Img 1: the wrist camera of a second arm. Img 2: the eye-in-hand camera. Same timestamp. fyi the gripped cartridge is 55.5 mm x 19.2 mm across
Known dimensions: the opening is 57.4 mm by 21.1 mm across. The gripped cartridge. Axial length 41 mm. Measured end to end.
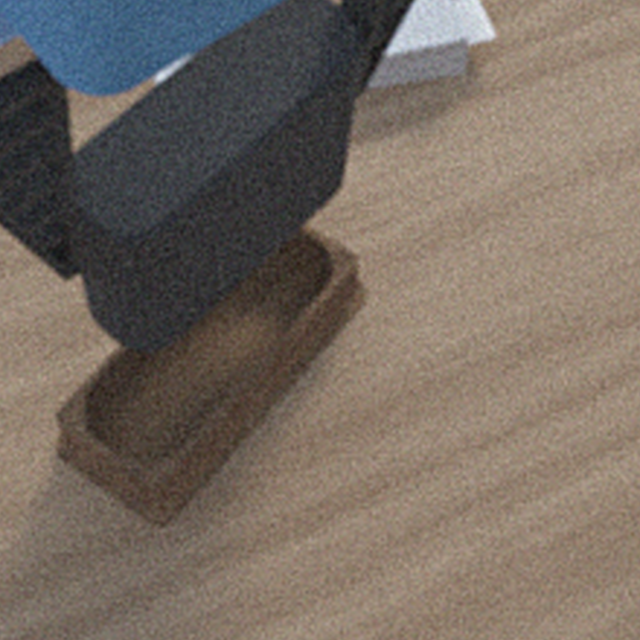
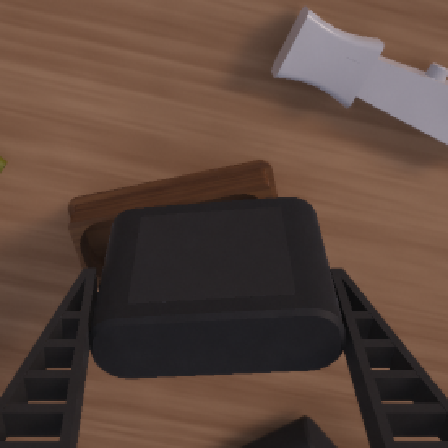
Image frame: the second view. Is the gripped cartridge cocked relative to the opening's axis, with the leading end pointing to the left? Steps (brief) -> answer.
Leading end at [213, 228]
30 mm back along its center line: [214, 311]
If it were straight, that would be at [219, 298]
The difference has a component of 5.3 px to the left
At about 4.36 px/mm, that's 5.3 / 4.36 = 1.2 mm
Its back end leans asin(1.2 / 30) = 2° that way, so its leading end points to the right
Answer: no
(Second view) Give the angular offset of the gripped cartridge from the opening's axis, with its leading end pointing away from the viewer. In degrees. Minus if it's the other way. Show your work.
Leading end at [213, 228]
30 mm back along its center line: [214, 311]
If it were straight, that would be at [219, 298]
The difference has a component of 13.4 px away from the viewer
At about 3.54 px/mm, that's 13.4 / 3.54 = 3.8 mm
Its back end leans asin(3.8 / 30) = 7° that way, so its leading end points toward the viewer
Answer: -7
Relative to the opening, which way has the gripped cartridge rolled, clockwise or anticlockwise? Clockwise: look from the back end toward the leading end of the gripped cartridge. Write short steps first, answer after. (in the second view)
Across its leading end, its midline runs from [117, 234] to [312, 221]
Matched to the opening, that would run from [120, 242] to [311, 213]
So it's rolled about 6° clockwise
Answer: clockwise
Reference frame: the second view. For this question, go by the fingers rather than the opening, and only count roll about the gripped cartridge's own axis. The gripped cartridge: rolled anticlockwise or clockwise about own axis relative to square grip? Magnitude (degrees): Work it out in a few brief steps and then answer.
Across its leading end, its midline runs from [117, 234] to [312, 221]
Square in the fingers, that would run from [116, 225] to [311, 231]
So it's rolled about 7° anticlockwise
Answer: anticlockwise, 7 degrees
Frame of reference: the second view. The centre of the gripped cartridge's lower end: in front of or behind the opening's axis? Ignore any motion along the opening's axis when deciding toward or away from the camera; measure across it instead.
in front
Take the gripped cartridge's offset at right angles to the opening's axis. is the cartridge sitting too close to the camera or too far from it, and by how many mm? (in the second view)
too close to the camera, 9.6 mm
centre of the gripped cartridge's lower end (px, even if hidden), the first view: [219, 237]
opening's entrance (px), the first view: [211, 334]
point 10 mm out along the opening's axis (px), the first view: [207, 304]
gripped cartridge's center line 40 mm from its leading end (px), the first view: [215, 107]
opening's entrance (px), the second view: [175, 238]
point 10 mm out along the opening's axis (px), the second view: [175, 258]
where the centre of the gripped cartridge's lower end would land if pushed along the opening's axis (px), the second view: [211, 209]
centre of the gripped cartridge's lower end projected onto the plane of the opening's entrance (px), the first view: [222, 269]
